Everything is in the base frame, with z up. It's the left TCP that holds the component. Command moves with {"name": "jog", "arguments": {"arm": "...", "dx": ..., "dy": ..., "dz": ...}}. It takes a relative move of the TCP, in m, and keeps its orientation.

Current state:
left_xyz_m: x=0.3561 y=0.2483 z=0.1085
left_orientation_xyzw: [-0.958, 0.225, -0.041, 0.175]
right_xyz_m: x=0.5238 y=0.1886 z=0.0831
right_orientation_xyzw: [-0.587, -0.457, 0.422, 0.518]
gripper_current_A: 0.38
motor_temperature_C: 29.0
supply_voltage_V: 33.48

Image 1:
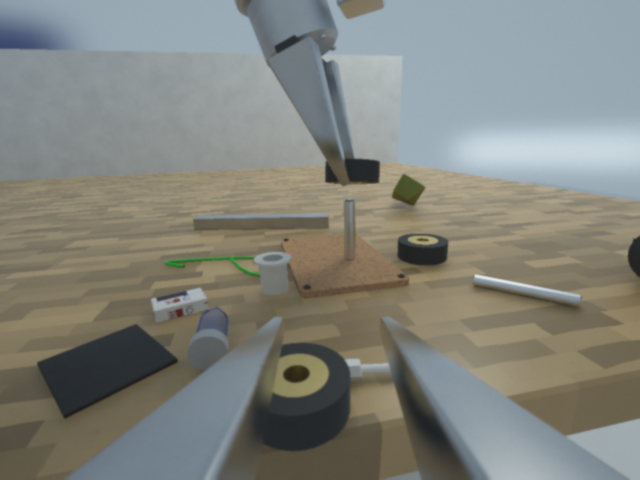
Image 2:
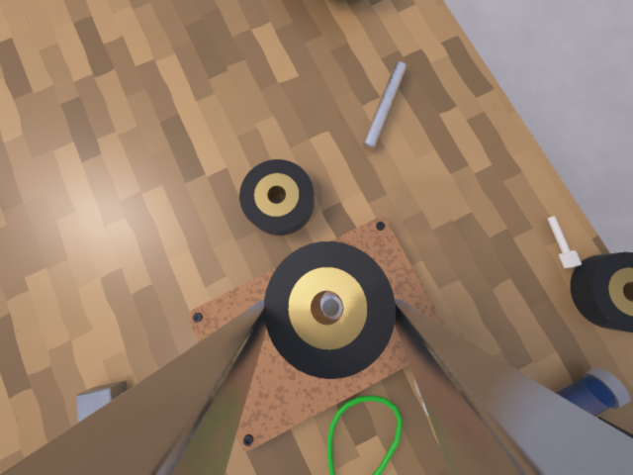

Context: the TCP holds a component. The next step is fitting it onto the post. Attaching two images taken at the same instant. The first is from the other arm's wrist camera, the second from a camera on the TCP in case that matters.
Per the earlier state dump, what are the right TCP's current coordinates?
x=0.5238 y=0.1886 z=0.0831
